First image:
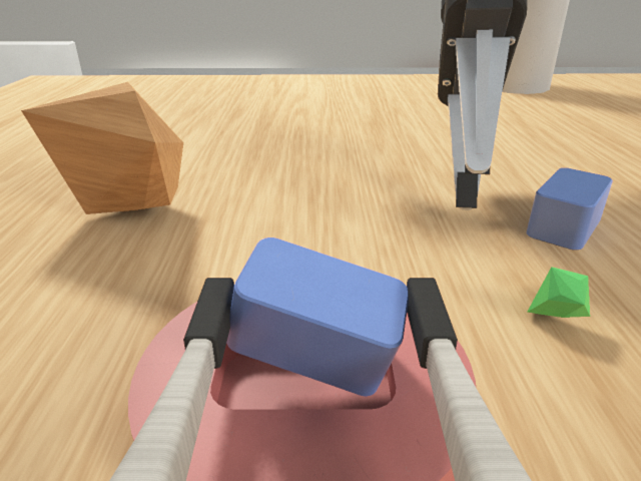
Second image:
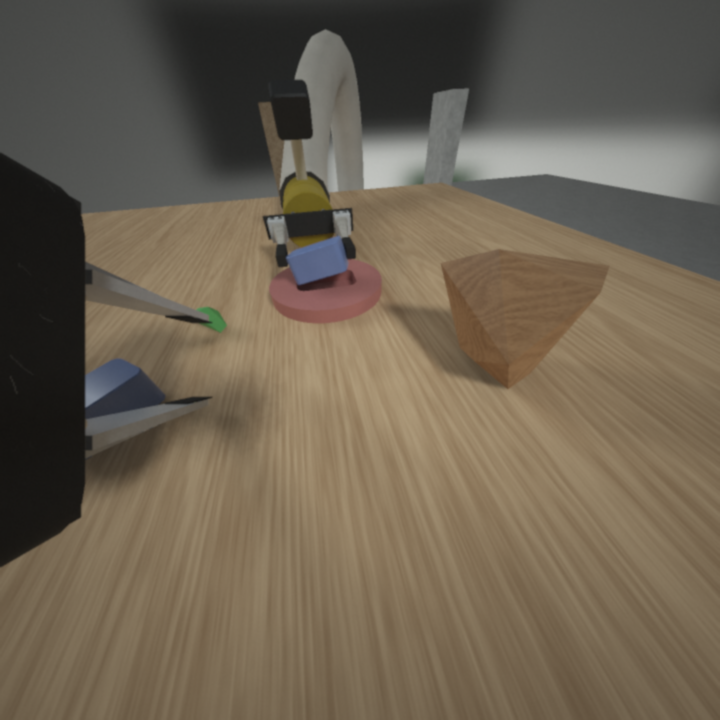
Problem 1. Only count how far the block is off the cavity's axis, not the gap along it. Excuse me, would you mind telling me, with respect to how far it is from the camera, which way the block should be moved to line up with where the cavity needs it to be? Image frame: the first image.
Nearer the camera
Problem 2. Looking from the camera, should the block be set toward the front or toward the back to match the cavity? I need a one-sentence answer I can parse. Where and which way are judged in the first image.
It should be set toward the front.
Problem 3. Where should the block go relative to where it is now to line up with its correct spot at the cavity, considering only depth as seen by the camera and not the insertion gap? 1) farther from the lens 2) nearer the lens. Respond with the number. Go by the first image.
2
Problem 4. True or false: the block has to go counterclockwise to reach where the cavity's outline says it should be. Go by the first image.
True.
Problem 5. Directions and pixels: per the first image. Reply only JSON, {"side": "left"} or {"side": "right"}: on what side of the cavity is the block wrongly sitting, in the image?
{"side": "right"}
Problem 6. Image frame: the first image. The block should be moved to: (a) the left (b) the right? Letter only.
a
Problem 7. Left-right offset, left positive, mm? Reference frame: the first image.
-2 mm
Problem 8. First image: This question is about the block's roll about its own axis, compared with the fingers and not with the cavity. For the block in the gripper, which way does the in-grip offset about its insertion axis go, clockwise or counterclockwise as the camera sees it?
clockwise
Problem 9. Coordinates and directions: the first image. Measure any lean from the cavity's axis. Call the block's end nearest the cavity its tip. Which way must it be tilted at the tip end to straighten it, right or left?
right
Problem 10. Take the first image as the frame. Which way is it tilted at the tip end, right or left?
left
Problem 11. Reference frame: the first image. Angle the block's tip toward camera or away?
toward
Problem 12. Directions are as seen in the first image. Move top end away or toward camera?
away
